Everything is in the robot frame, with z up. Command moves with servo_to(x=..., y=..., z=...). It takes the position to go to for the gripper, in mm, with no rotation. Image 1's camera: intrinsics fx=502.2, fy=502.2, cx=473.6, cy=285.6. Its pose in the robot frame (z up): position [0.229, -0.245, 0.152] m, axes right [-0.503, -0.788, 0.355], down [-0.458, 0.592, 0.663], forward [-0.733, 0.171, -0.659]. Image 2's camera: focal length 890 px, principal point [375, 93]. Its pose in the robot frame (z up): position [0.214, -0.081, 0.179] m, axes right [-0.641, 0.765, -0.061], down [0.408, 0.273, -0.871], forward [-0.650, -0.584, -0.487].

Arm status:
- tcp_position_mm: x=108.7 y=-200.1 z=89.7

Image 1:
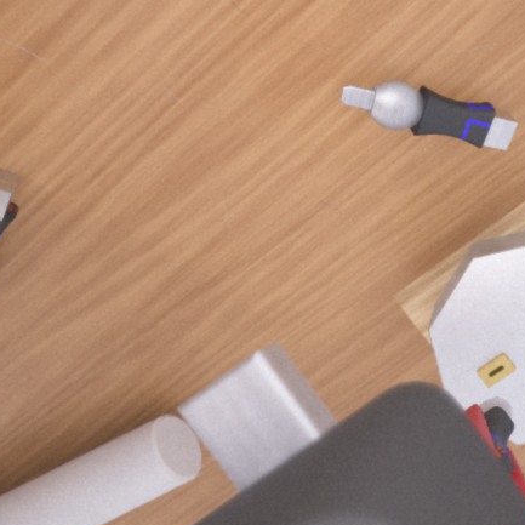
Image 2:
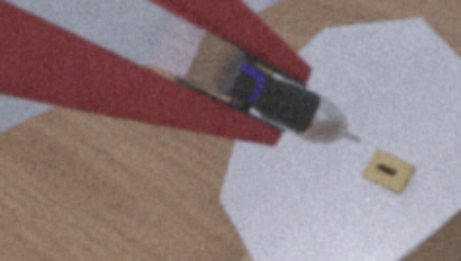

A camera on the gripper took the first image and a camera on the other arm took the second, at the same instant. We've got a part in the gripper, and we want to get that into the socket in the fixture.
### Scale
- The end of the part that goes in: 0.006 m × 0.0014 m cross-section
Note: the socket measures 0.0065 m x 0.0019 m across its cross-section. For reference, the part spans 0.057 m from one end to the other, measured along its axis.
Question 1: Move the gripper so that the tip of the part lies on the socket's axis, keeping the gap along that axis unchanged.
servo_to(x=108.5, y=-202.9, z=89.8)
